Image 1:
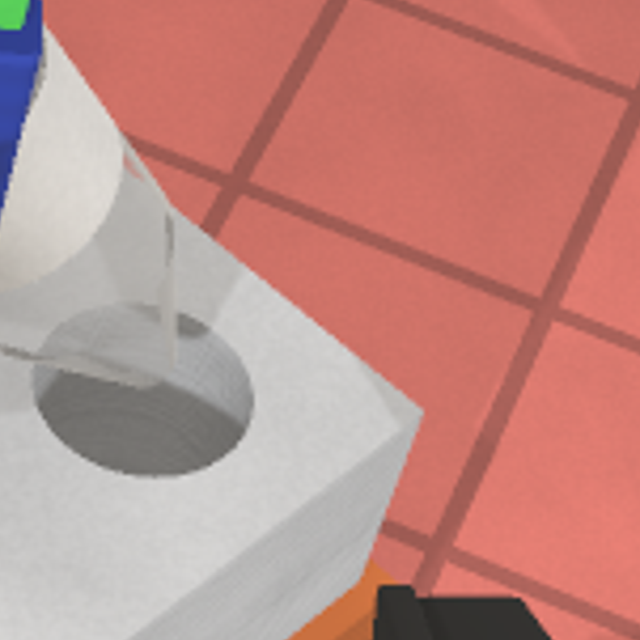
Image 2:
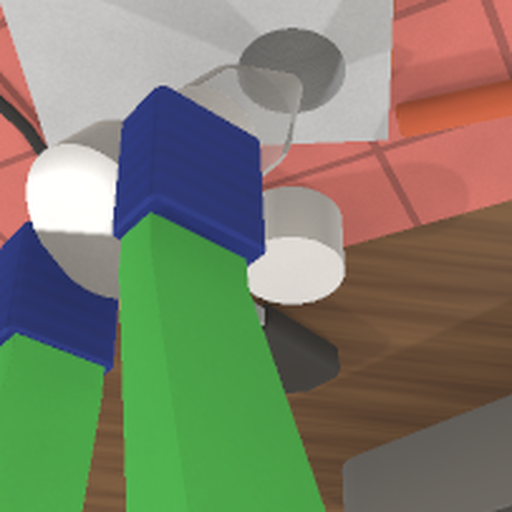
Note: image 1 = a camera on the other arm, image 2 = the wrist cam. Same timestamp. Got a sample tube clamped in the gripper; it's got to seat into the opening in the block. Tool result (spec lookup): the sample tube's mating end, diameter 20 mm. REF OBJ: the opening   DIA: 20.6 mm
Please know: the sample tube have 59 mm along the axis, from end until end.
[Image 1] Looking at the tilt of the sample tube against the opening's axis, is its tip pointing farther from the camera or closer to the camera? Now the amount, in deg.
15 deg farther

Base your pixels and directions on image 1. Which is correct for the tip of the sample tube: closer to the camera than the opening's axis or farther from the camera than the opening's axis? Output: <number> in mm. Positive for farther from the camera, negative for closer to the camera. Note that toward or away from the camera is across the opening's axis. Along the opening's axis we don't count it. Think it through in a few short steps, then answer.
Image 1: tip at (149, 363), opening at (143, 388)
Image 2: tip at (290, 86), opening at (291, 72)
Let g be the gap along the axis, d the offset away from image 1's camera, and s the offset to the right in image 1
s ≈ 0.0 mm
In image 1 it looks 2.3 mm out along the axis: 0.65 g + 0.76 d = 2.3
In image 2 it looks 2.5 mm out along the axis: 0.62 g - 0.46 d + 0.63 s = 2.5
Solving: g = 3.8 mm, d = -0.3 mm
Final answer: -0.3
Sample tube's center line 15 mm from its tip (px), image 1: (81, 277)
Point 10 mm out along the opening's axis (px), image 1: (160, 317)
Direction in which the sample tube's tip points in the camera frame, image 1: [0.45, 0.41, 0.79]
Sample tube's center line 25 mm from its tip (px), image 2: (220, 134)
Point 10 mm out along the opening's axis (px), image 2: (291, 107)
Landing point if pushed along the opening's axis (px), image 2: (290, 73)
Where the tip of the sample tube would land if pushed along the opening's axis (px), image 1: (143, 390)

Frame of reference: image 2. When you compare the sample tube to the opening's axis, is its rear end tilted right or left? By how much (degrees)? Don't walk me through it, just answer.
28 deg left

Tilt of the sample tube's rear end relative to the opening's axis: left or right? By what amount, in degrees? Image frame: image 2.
28 deg left
